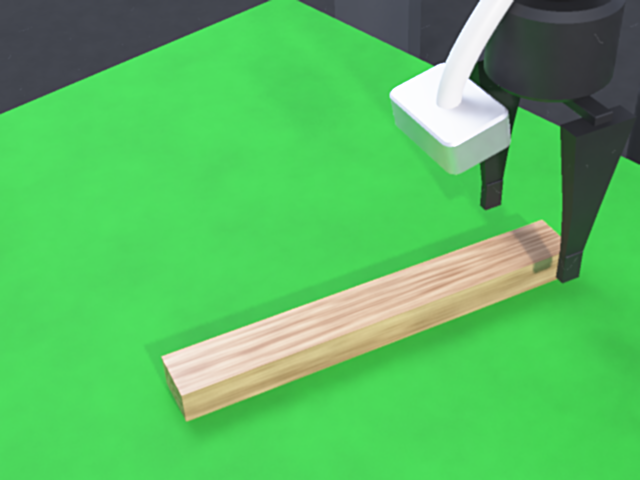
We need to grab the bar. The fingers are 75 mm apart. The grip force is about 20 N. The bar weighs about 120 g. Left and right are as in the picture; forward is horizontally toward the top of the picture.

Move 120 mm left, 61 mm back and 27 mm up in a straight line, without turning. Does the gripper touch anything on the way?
No.
